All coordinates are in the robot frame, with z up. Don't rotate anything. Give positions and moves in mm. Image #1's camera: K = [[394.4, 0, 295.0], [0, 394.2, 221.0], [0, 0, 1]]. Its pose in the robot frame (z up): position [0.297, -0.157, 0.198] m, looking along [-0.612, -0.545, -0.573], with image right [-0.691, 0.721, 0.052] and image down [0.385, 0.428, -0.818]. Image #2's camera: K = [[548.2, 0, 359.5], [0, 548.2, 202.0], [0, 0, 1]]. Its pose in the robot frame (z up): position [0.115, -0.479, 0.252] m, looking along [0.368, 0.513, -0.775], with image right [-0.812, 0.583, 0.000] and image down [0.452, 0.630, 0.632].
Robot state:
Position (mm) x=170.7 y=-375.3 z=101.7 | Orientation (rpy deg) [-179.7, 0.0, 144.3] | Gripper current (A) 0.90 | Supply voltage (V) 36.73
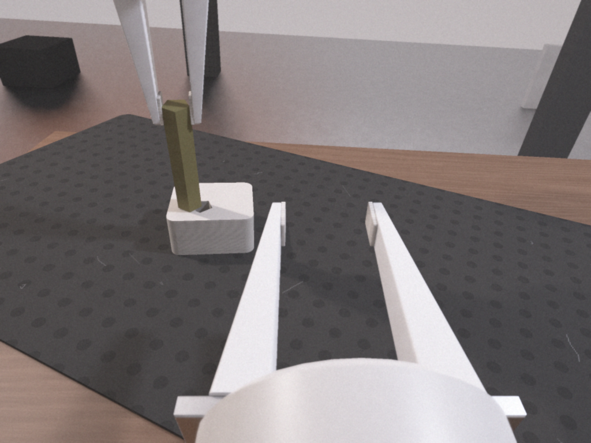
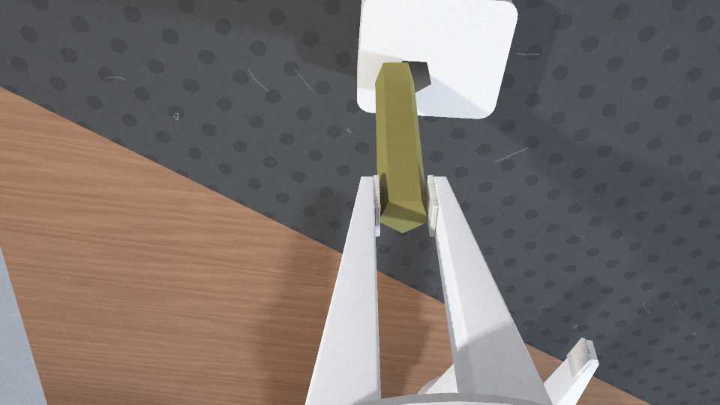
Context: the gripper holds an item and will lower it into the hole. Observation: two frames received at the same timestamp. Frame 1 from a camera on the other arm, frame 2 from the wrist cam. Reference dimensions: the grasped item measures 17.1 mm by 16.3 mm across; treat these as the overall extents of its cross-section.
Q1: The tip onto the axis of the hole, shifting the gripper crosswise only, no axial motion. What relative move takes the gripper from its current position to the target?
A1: x=-6.0 y=5.2 z=0.0
